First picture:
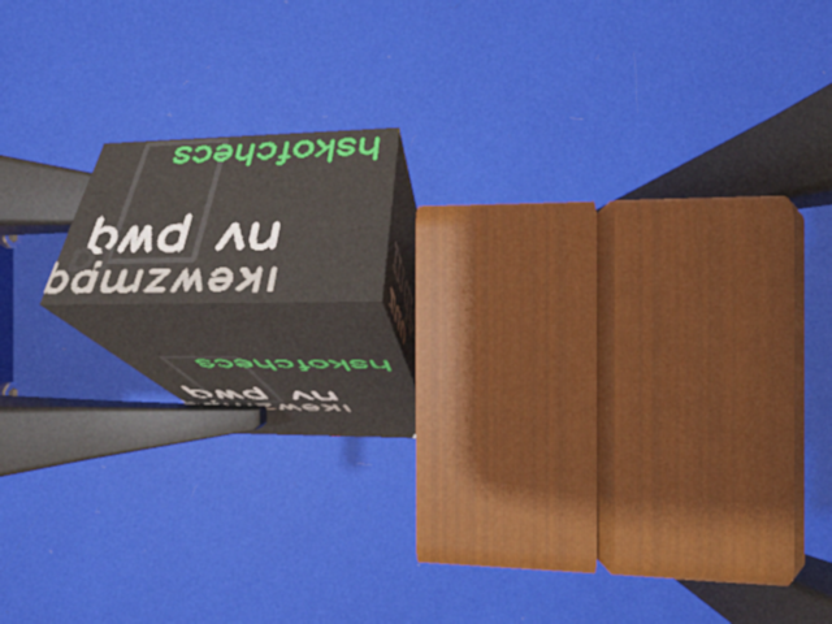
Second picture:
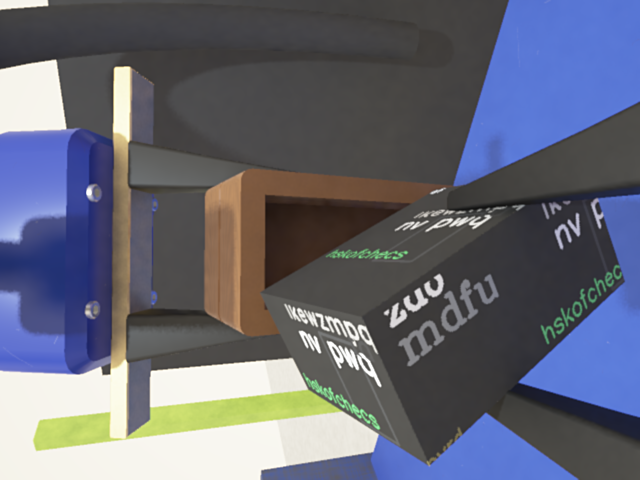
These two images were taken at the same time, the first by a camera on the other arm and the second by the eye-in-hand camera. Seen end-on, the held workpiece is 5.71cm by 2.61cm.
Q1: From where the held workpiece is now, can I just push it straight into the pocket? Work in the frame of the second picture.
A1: No. Roll the held workpiece 27 degrees clockwise, as seen from its tail end. Move the held workpiece 7.5 mm up in the image. Then slide it straight in.
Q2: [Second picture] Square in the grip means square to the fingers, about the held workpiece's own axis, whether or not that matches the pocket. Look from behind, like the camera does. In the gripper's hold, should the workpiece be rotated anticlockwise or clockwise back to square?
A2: It should be rotated clockwise by 27 degrees.
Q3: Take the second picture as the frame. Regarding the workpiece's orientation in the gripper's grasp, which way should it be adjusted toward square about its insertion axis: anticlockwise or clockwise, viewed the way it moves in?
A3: Clockwise
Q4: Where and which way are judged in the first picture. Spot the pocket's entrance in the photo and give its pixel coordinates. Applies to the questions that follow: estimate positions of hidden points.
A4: (447, 359)
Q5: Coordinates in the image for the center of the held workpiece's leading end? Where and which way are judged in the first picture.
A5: (421, 313)
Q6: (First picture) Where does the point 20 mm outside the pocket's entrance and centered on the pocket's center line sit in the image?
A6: (329, 358)
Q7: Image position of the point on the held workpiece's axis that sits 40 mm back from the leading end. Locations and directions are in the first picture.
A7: (194, 315)
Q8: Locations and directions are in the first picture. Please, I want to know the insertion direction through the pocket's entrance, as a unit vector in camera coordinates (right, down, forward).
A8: [0.99, 0.00, -0.15]
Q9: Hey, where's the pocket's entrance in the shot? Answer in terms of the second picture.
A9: (368, 252)
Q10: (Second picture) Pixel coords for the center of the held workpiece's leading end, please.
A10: (376, 281)
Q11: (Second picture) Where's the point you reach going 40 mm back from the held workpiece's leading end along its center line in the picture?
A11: (503, 294)
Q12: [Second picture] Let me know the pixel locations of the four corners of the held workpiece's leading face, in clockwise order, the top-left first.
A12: (259, 292), (434, 189), (467, 273), (307, 389)
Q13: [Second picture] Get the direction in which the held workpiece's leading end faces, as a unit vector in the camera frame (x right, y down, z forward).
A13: [-0.45, 0.02, 0.89]
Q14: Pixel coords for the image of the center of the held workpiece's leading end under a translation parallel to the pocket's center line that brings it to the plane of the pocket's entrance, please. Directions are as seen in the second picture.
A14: (367, 280)
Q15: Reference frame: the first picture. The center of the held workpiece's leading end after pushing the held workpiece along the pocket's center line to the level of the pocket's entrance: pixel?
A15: (447, 313)
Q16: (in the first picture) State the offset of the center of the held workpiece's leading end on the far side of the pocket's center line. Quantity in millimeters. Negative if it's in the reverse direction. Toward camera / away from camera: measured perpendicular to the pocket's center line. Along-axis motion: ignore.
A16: -0.8
